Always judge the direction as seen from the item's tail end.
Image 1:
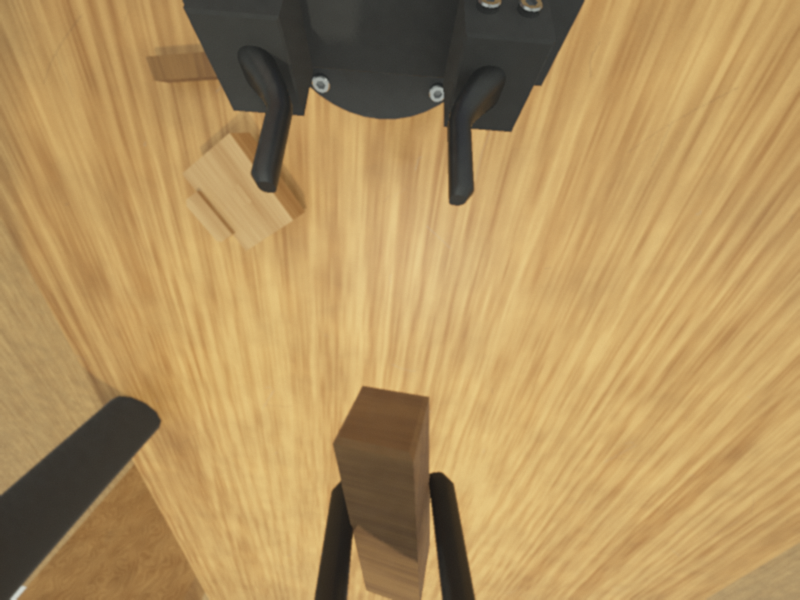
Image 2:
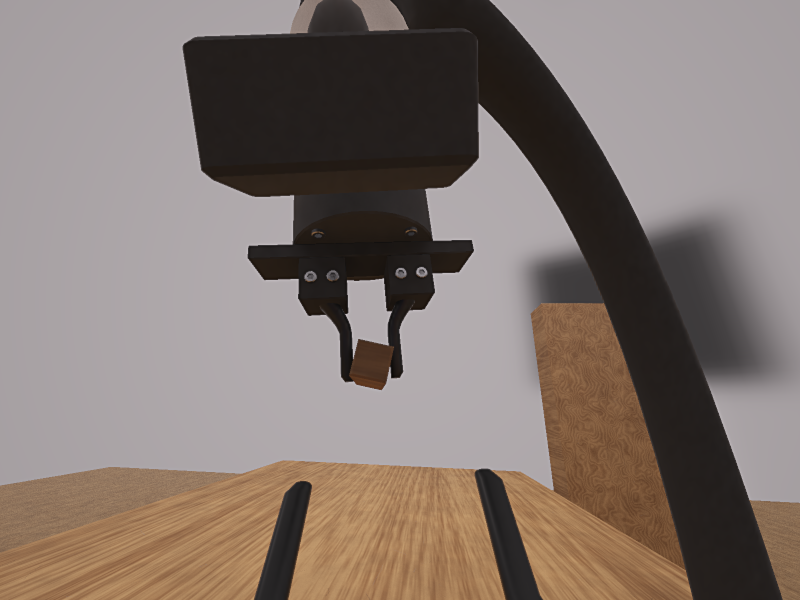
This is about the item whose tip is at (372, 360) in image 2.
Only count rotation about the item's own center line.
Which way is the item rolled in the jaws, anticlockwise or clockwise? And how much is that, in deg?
anticlockwise, 17°
